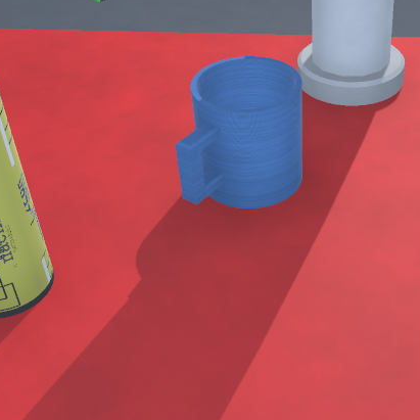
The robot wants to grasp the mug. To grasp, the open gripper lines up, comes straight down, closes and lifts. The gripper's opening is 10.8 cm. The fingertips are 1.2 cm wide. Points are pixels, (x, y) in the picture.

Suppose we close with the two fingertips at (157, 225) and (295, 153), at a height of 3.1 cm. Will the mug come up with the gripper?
No
